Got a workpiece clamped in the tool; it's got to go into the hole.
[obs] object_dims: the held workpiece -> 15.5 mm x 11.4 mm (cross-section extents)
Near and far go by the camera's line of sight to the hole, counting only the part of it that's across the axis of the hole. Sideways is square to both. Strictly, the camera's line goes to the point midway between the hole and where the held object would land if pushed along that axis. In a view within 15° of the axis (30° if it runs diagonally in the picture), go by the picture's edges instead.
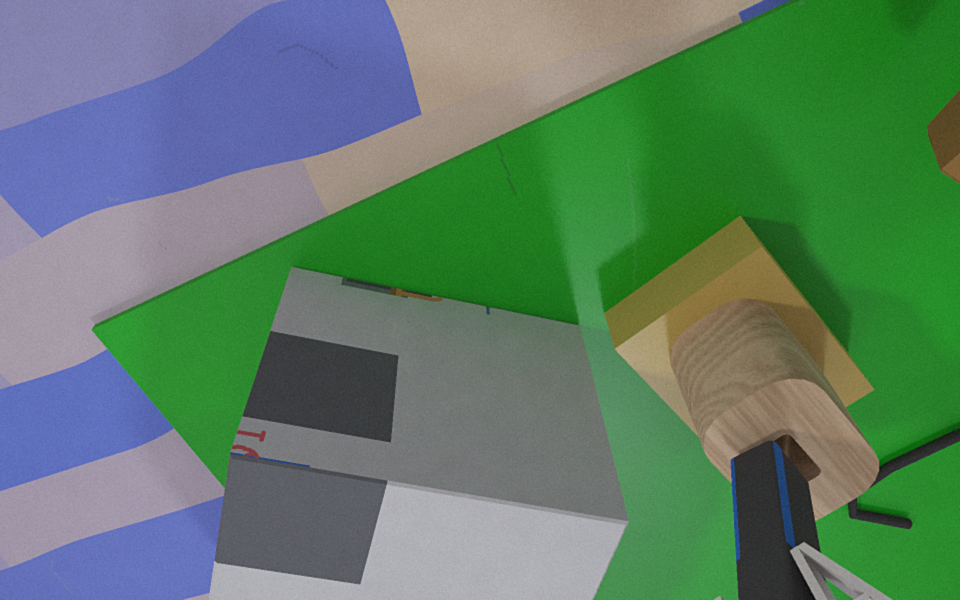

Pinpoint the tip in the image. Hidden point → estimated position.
(769, 470)
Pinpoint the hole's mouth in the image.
(783, 466)
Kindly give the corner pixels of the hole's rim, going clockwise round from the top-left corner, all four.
(742, 460), (788, 432), (823, 472), (778, 499)
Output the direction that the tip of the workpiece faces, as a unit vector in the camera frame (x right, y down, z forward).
[0.21, -0.46, 0.86]
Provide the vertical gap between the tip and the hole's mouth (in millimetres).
5.0 mm
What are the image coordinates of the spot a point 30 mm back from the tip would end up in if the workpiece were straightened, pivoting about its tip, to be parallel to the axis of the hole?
(817, 572)
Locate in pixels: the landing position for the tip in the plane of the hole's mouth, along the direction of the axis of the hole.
(762, 456)
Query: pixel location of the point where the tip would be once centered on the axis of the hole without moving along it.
(790, 481)
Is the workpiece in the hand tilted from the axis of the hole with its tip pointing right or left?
right
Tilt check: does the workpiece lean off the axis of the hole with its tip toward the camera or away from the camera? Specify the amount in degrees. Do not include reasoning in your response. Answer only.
away, 9°
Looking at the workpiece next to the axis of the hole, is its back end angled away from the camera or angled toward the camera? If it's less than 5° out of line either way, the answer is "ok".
toward
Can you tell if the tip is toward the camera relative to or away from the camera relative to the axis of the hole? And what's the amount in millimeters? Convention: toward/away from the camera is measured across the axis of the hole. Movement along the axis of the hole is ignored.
toward, 5.5 mm
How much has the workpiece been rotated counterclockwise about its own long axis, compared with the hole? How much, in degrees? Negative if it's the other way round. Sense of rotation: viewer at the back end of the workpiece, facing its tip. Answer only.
0
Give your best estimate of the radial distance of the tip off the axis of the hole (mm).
6.4 mm
